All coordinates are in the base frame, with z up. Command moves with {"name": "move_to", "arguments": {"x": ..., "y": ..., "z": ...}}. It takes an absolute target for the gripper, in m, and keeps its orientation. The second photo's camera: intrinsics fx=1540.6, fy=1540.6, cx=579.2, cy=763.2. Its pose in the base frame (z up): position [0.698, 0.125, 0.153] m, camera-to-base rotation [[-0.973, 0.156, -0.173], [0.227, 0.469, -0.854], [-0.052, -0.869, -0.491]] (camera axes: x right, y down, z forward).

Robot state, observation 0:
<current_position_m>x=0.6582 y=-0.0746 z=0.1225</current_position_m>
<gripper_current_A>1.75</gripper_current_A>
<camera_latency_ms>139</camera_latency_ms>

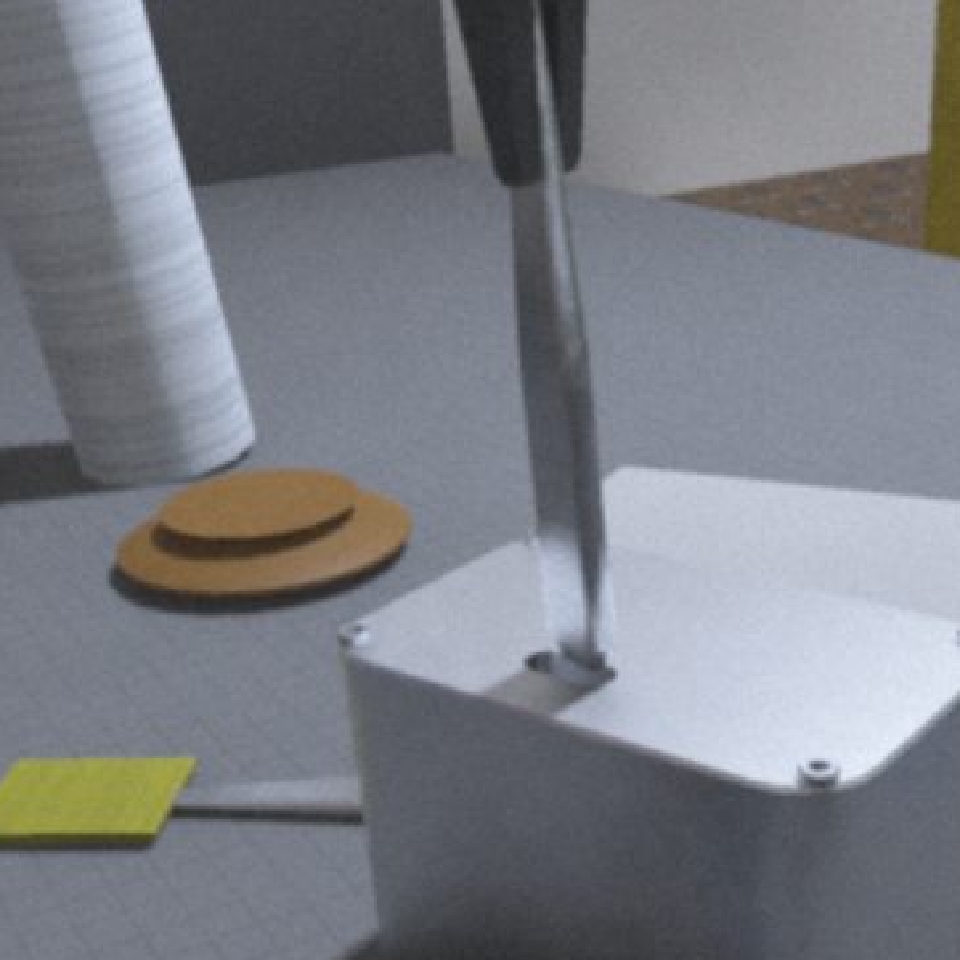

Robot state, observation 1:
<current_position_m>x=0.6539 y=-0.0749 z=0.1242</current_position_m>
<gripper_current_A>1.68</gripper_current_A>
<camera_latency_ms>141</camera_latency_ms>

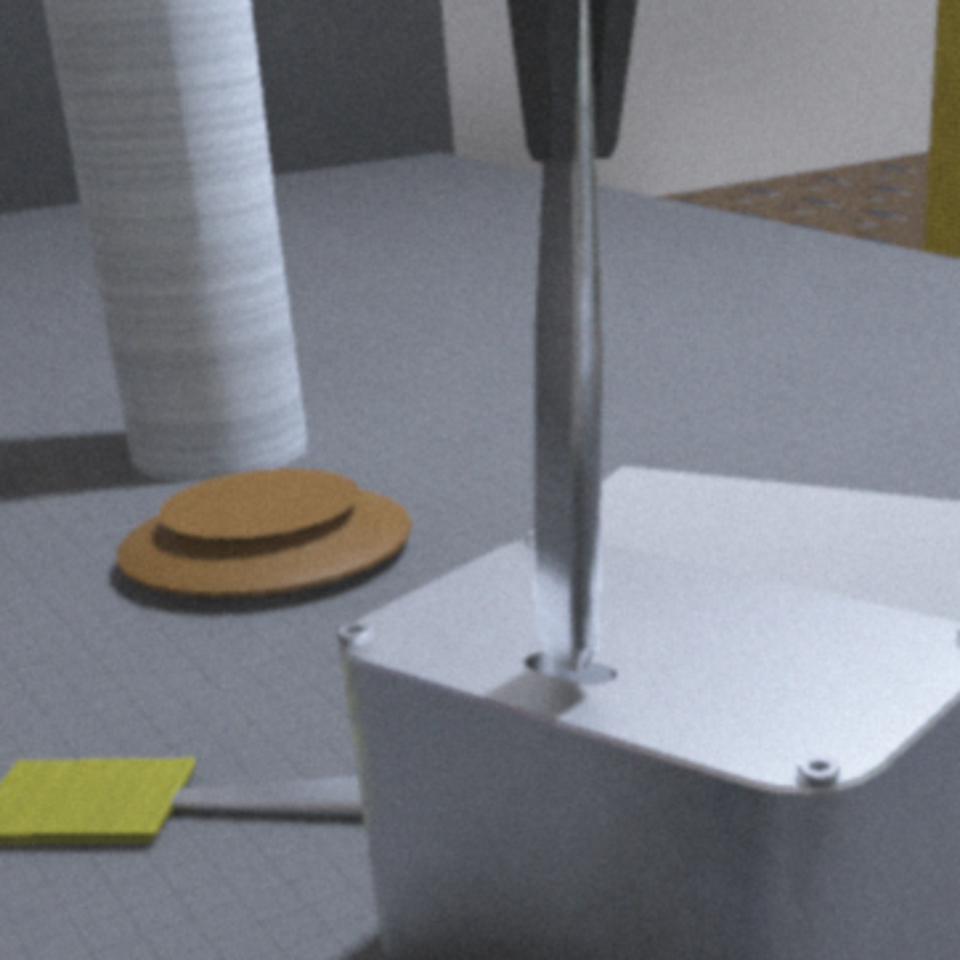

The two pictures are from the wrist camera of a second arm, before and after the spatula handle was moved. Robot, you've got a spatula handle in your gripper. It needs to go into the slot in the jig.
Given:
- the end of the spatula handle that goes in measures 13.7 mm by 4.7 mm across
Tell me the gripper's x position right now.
0.6539

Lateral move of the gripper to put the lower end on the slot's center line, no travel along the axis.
{"name": "move_to", "arguments": {"x": 0.6530, "y": -0.0777, "z": 0.1242}}
